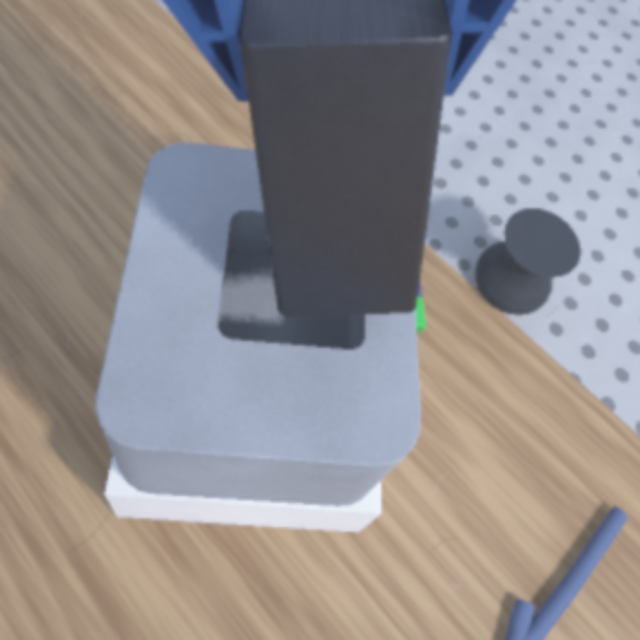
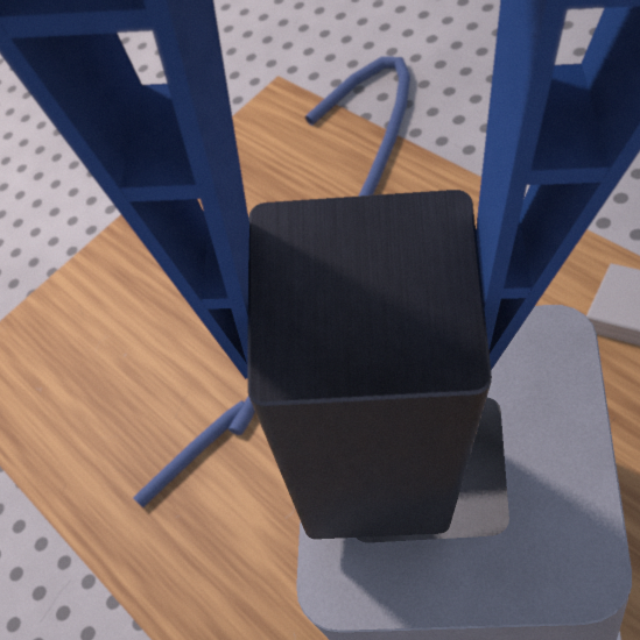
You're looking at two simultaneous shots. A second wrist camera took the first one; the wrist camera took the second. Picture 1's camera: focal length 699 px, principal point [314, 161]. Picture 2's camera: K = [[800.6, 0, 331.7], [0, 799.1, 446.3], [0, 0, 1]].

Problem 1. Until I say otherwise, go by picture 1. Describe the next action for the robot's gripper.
Tilt the grasped piece's rear end 11 degrees right and 5 degrees towards the camera, pivoting on its lower end. Roll it 2 degrees clockwise, as seen from its rear end. Shift the grasped piece 1.09 cm left and 0.52 cm towards the camera. Then slide it straight in.

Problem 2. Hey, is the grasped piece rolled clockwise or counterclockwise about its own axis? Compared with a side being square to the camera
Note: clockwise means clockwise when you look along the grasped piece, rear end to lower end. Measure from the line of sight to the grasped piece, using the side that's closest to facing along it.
counterclockwise
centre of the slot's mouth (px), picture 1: [295, 276]
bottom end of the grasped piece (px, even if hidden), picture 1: [344, 258]
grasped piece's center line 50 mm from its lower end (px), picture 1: [343, 114]
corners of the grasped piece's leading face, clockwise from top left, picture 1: [281, 210], [402, 206], [416, 312], [278, 316]
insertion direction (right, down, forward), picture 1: [-0.13, 0.58, 0.81]
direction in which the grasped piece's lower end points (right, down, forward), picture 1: [0.04, 0.69, 0.72]
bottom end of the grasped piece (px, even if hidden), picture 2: [374, 467]
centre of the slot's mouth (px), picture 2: [427, 468]
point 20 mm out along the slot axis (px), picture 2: [415, 429]
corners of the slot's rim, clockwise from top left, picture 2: [354, 409], [499, 395], [510, 534], [351, 543]
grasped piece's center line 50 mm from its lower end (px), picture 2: [369, 380]
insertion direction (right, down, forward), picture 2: [0.24, 0.45, 0.86]
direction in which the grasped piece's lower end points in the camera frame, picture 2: [0.07, 0.34, 0.94]
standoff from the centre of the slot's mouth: 0.77 cm
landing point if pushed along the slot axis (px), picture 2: [380, 481]
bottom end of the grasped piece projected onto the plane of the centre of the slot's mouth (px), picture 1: [339, 271]

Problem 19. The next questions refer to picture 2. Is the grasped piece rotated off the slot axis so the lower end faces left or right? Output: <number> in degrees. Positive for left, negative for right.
+7

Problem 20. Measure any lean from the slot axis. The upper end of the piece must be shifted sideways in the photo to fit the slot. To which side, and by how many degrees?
Left, 7°
